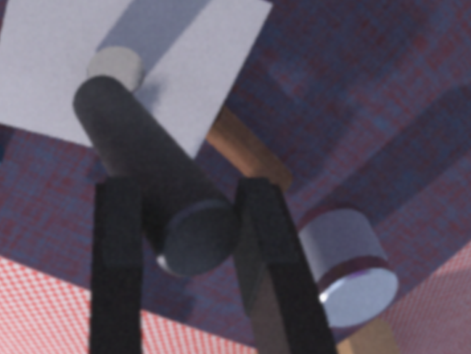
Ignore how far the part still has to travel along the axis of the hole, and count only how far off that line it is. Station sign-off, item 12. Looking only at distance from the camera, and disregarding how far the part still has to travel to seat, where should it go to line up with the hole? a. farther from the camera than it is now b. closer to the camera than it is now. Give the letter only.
b

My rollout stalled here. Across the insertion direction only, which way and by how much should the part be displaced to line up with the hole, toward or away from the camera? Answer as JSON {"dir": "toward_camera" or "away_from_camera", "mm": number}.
{"dir": "toward_camera", "mm": 10}

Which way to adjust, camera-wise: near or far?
Near.

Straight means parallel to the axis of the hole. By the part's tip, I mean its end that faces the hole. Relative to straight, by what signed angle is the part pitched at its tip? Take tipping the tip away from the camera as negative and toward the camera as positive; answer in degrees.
-7.5°

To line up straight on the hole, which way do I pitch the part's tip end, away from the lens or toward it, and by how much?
Toward the lens, 7.5°

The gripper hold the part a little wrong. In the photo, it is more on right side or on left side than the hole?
Left side

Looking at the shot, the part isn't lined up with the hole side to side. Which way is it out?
Left

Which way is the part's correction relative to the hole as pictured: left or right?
Right

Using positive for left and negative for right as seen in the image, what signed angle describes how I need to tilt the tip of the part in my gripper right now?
-16.1°
